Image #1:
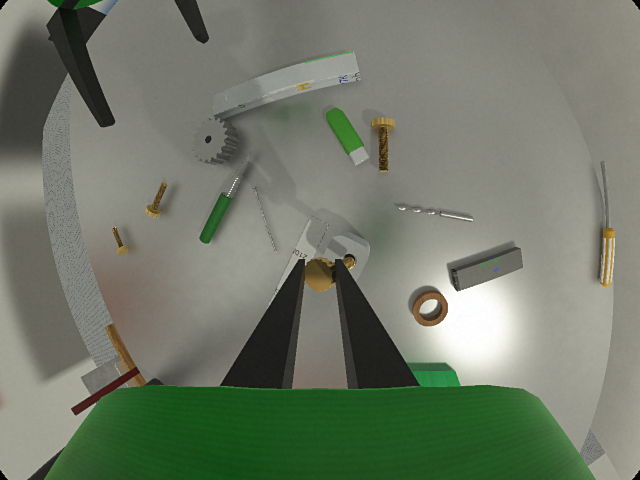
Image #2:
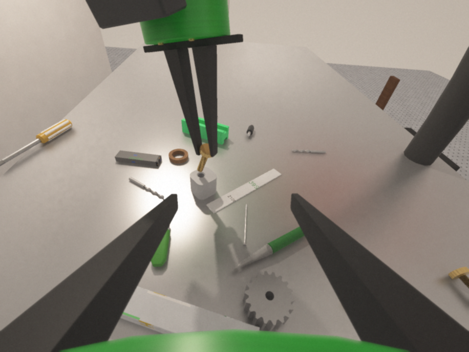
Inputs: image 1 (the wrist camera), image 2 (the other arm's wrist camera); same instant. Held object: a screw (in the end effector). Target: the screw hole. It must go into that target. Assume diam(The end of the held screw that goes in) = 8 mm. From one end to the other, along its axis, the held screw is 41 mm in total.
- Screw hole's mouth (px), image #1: (348, 260)
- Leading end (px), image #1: (349, 262)
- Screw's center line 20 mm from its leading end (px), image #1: (336, 268)
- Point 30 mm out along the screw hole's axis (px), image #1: (342, 270)
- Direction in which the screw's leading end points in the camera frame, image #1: [0.53, -0.09, 0.84]
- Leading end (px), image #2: (199, 169)
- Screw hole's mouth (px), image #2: (201, 174)
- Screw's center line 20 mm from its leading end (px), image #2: (203, 160)
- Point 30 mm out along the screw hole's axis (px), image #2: (200, 157)
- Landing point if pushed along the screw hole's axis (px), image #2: (199, 174)
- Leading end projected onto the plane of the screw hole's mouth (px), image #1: (351, 260)
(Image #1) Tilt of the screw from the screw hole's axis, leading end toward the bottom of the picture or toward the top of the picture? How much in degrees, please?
2 degrees down
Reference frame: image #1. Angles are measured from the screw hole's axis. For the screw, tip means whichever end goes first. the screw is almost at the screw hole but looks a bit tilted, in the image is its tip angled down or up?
its tip is angled down.
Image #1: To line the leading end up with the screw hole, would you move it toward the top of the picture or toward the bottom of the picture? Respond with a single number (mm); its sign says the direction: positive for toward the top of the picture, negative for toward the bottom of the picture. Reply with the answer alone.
-0.1
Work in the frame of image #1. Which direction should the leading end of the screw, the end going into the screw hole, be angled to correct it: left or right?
left
